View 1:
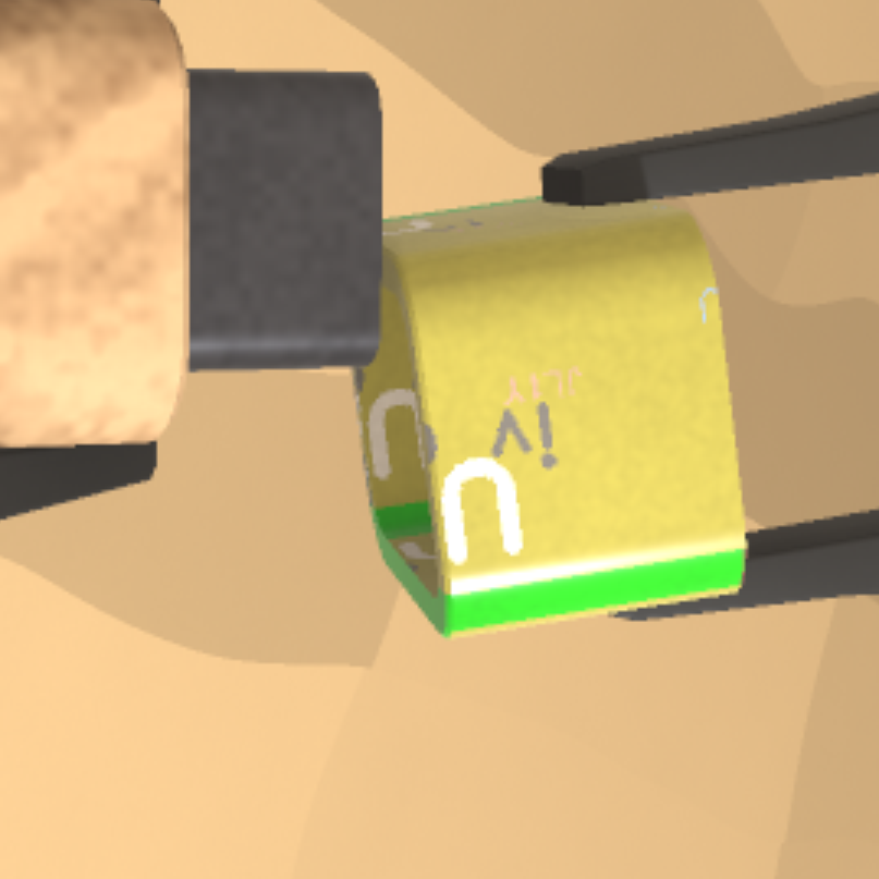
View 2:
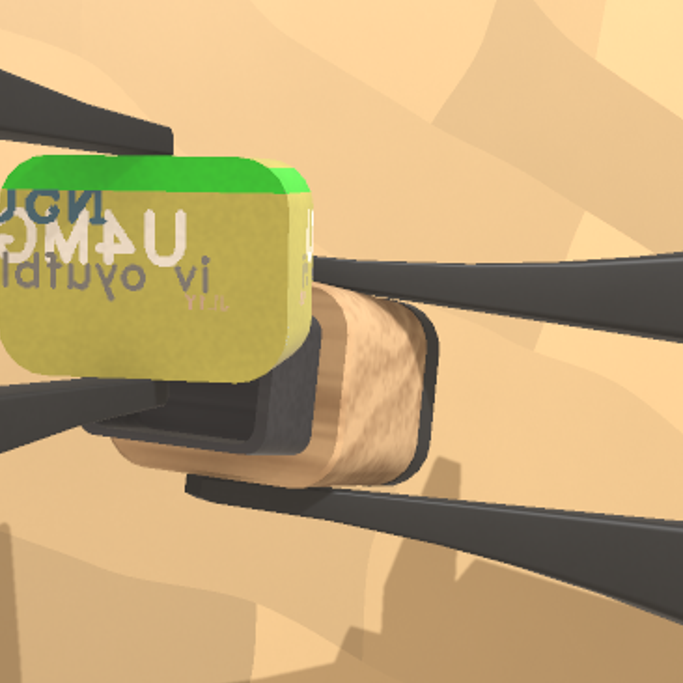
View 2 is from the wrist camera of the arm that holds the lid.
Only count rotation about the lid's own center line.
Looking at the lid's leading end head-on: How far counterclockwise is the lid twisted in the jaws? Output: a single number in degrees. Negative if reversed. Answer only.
0
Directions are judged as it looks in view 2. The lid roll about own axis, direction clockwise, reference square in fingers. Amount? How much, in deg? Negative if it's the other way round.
0
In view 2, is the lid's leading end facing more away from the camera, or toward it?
away
